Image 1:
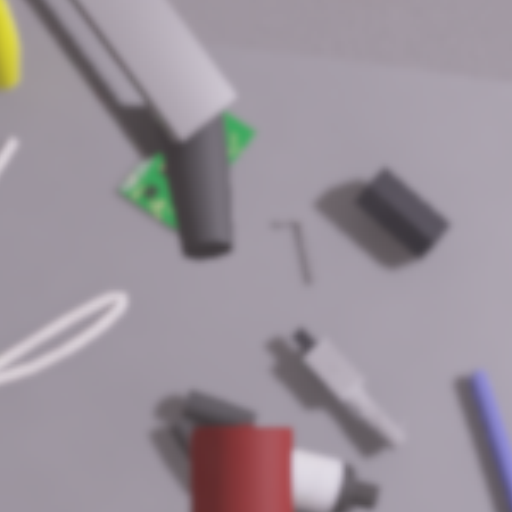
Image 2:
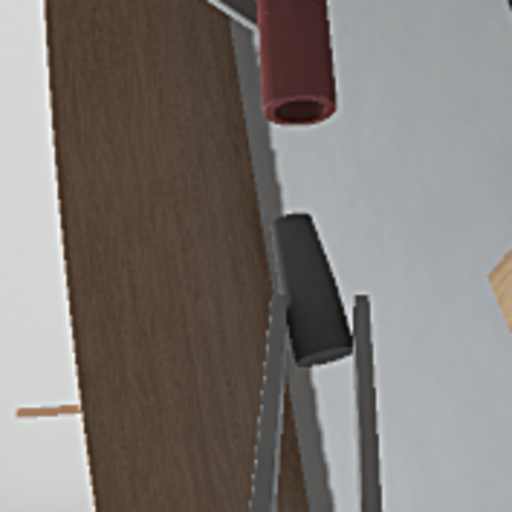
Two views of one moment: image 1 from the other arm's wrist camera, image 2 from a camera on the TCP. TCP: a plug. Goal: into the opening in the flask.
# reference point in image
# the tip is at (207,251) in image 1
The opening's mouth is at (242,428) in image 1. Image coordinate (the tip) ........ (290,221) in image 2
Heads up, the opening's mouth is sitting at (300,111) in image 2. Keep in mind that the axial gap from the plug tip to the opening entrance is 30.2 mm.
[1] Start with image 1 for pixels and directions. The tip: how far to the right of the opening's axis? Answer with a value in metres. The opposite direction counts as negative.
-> -0.0060
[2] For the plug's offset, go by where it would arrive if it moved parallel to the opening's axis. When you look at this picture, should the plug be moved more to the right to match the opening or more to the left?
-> right
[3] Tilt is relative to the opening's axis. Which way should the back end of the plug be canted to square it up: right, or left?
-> It should be canted right.
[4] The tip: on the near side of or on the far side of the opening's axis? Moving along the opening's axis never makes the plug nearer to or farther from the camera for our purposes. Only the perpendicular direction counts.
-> Near side
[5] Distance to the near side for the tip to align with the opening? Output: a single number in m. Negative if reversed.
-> -0.0068
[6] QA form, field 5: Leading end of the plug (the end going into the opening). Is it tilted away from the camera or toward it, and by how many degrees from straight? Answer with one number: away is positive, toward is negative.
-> -8°
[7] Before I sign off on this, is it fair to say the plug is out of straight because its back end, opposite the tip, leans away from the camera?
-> Yes
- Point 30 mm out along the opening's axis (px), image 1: (241,260)
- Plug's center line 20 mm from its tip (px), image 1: (194,147)
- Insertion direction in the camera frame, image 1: [-0.01, 0.96, -0.29]
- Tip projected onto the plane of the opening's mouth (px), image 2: (282,97)
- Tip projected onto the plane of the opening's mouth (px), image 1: (207,426)
